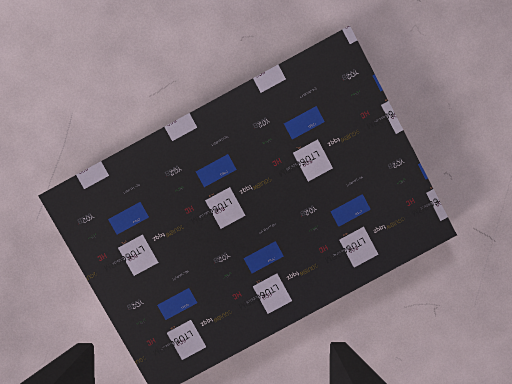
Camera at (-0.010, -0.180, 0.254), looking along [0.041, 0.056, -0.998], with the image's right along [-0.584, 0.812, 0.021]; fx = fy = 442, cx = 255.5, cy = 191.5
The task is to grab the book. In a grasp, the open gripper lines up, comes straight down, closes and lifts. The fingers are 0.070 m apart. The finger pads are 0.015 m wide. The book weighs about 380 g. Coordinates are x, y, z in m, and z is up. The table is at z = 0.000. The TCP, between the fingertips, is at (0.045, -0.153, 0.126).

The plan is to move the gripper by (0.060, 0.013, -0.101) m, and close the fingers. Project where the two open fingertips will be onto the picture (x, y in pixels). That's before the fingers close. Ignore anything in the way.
(115, 382) and (246, 381)

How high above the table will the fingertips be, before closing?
0.024 m

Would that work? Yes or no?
No

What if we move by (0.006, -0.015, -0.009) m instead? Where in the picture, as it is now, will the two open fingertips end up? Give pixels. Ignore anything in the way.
(54, 339) and (275, 338)

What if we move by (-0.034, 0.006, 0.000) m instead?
(175, 285) and (412, 285)
